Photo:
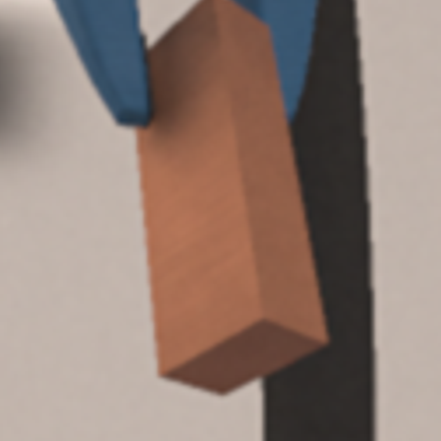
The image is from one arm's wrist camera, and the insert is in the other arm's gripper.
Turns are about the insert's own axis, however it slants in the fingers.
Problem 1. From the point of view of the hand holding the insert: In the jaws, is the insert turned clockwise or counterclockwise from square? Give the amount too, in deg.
counterclockwise, 29 degrees
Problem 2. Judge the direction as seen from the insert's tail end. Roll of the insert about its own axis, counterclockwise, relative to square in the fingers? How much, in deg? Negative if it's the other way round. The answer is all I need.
29
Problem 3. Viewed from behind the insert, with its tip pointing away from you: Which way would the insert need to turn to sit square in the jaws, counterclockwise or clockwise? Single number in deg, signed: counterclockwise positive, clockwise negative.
-29
